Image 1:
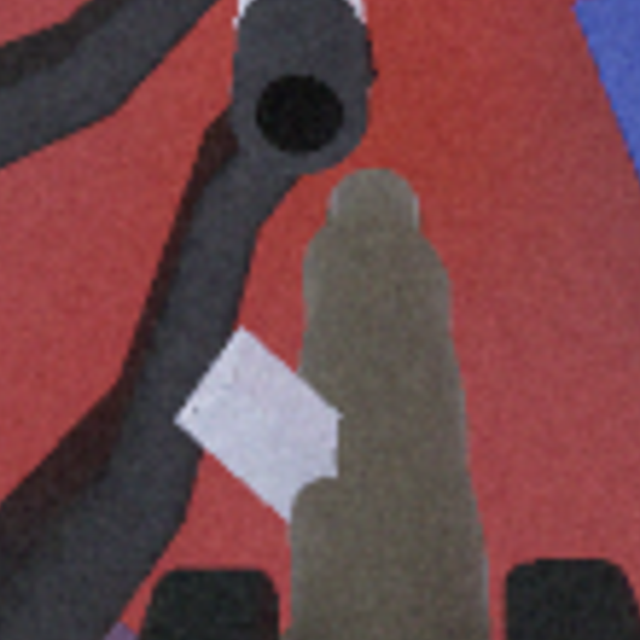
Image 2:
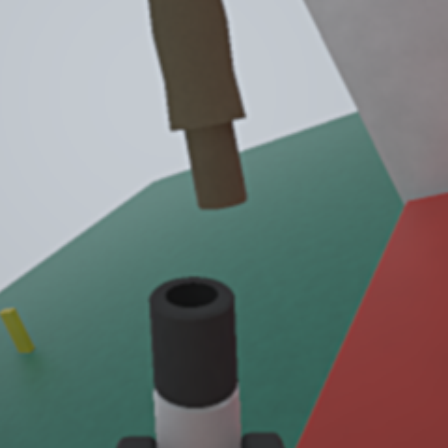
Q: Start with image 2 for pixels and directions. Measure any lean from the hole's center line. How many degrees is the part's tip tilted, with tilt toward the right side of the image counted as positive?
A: 8°

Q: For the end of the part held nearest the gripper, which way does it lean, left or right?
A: left

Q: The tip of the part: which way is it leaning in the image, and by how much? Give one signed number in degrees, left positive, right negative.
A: -8°

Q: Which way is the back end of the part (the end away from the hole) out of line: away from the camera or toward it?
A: Away from the camera

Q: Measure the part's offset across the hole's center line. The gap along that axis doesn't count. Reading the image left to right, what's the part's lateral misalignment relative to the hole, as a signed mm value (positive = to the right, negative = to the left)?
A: +5.3 mm

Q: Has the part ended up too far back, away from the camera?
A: Yes

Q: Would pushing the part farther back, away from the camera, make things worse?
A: Yes
